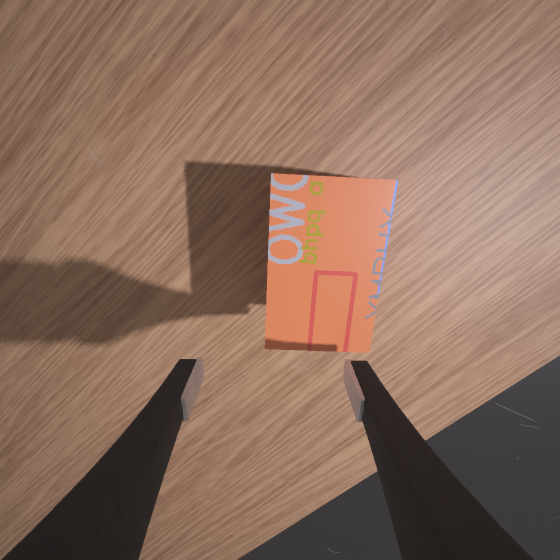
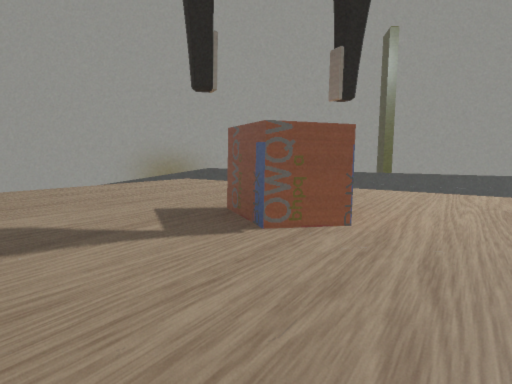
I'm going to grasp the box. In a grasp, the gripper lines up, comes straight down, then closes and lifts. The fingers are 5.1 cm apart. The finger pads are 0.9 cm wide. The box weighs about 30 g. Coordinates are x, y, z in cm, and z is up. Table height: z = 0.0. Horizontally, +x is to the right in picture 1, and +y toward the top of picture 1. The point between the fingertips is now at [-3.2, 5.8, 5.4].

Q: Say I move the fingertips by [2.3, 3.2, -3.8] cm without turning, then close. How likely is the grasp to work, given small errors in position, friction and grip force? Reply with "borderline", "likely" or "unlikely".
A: borderline

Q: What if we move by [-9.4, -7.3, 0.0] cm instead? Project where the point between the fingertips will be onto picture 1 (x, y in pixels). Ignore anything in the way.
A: [60, 510]

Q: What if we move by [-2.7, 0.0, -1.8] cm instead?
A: [208, 342]

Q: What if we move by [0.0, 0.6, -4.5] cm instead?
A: [274, 303]

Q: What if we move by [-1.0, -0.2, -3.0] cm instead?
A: [251, 331]

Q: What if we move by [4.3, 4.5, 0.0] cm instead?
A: [409, 247]
